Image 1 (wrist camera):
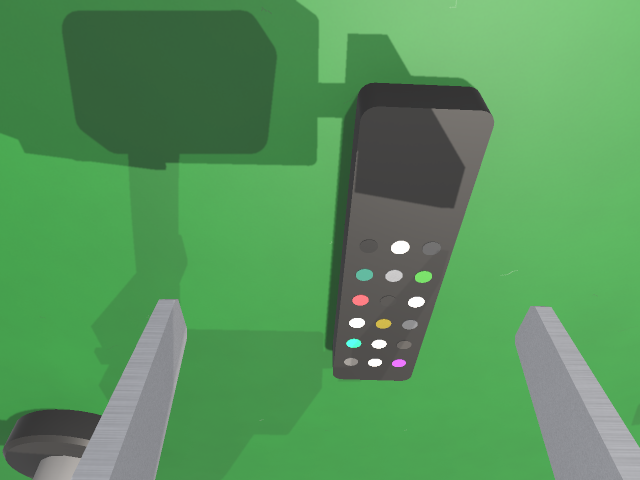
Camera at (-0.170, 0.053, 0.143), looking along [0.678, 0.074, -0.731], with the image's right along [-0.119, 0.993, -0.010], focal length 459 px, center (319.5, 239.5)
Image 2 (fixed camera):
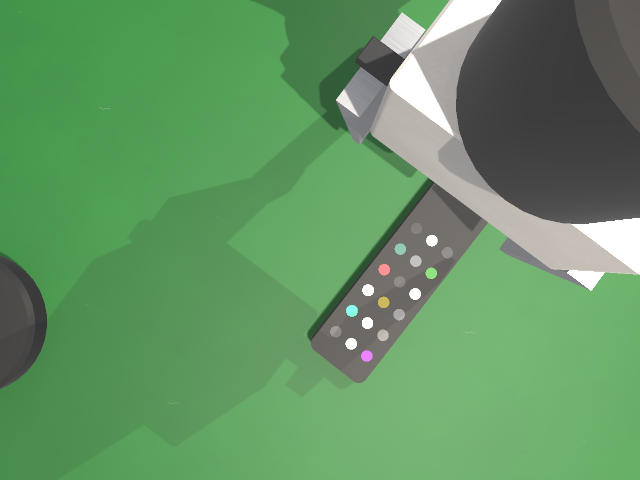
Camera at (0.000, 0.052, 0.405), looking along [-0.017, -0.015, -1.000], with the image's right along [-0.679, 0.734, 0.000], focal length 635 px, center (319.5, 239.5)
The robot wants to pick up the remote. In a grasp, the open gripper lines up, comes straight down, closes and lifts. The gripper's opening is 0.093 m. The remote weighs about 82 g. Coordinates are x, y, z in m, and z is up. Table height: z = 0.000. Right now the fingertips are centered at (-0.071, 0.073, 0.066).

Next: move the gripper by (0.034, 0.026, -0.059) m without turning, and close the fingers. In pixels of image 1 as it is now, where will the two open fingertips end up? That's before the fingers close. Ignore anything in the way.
(283, 256) and (502, 260)

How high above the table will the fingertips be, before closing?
0.006 m

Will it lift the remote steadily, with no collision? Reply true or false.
true

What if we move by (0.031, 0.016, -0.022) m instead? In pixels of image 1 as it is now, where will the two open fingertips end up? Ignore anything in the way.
(249, 323) and (510, 328)

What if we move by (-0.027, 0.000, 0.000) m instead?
(172, 244) and (571, 252)

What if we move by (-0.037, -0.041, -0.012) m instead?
(1, 160) and (401, 168)

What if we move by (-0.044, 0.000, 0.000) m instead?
(165, 183) and (611, 192)

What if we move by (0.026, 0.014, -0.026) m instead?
(245, 303) and (506, 308)

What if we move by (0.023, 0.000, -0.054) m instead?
(219, 241) and (455, 246)

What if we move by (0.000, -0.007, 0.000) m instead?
(156, 312) and (497, 318)
